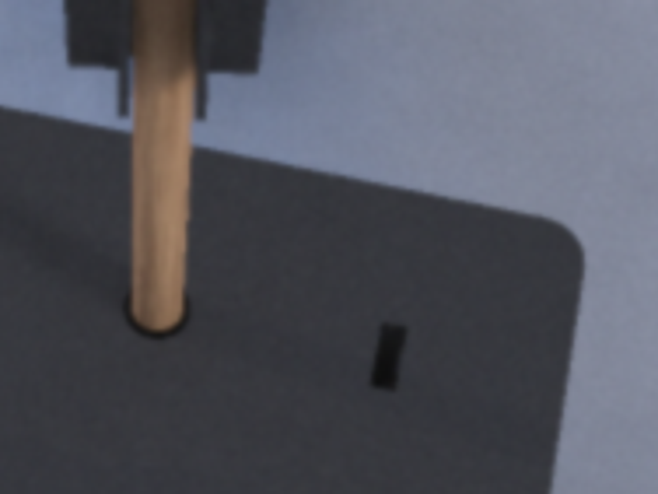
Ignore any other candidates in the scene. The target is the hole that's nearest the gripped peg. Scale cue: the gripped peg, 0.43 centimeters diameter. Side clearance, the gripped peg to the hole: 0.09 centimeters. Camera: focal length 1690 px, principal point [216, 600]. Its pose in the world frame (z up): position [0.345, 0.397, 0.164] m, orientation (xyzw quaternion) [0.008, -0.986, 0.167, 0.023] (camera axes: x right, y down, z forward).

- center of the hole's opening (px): [157, 308]
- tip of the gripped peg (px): [157, 307]
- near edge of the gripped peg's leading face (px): [156, 329]
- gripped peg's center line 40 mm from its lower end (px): [164, 12]
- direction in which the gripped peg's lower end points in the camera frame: [-0.05, 0.33, 0.94]
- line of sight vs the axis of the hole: 29°
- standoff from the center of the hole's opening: 0.2 mm
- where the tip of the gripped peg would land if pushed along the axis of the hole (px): [157, 308]
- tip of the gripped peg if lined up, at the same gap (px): [157, 308]
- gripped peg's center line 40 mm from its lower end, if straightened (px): [165, 10]
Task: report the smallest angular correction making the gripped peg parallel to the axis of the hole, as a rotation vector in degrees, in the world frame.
[0, 0, 0]
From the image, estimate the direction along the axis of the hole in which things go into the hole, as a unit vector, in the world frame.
[0.00, 0.00, -1.00]
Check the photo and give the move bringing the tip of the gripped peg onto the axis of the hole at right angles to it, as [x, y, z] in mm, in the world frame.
[0.0, 0.0, 0.0]
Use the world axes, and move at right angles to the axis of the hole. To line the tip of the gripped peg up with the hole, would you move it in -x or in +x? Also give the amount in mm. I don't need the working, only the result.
0.0 mm
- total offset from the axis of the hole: 0.0 mm
